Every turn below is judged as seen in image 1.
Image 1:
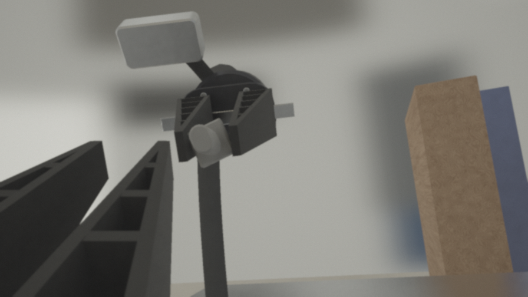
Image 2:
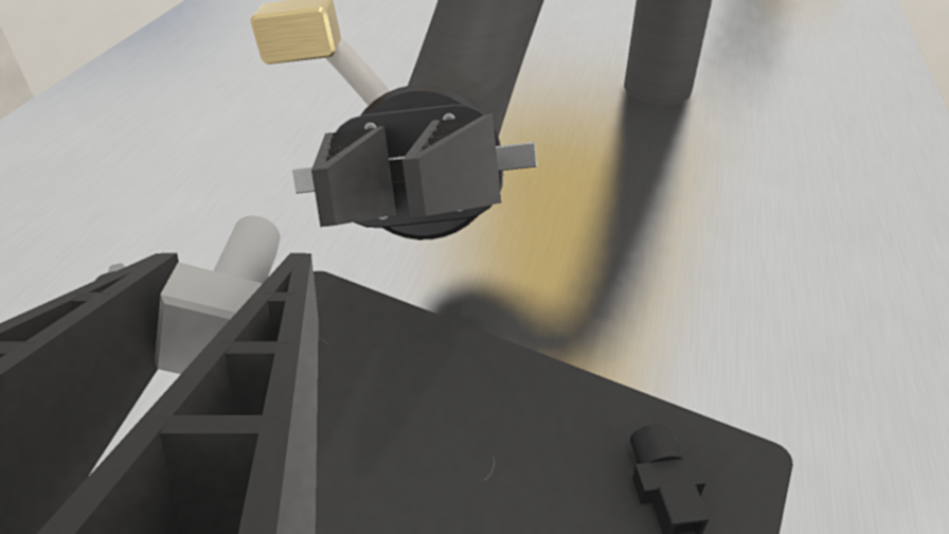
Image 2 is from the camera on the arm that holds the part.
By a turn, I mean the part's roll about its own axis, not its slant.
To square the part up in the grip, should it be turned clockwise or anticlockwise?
clockwise
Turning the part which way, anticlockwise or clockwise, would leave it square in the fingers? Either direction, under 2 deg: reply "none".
clockwise
